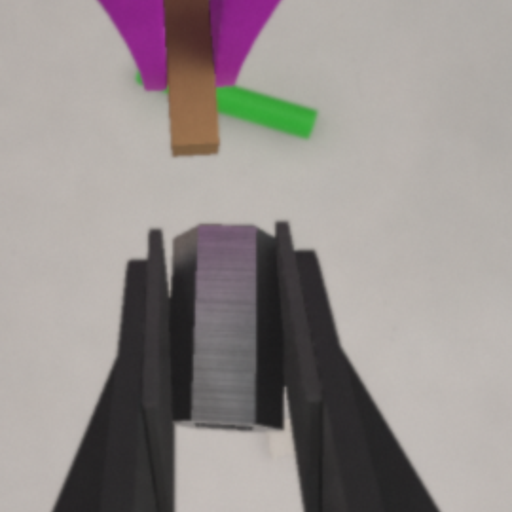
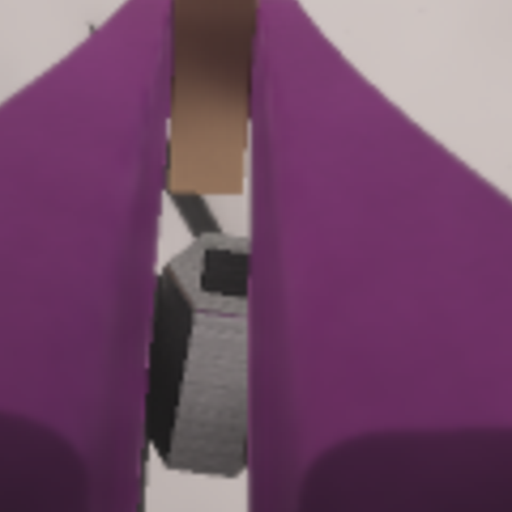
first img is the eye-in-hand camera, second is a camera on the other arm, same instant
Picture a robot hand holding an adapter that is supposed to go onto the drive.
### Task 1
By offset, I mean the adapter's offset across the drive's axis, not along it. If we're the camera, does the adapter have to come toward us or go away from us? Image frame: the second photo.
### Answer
away from us
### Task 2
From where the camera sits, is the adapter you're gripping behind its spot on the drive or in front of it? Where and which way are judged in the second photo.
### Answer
In front
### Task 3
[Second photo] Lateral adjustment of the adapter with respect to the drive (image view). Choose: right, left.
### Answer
Left
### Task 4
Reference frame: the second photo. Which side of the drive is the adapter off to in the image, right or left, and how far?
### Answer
Right, 3.3 mm
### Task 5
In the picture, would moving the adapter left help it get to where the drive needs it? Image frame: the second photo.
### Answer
Yes
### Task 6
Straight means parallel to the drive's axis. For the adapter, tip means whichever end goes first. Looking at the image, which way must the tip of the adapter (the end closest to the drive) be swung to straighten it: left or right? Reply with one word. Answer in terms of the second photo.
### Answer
left
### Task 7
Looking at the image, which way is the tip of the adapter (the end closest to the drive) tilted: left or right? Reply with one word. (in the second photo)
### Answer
right
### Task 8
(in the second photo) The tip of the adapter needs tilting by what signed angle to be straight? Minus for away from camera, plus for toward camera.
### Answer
+8°
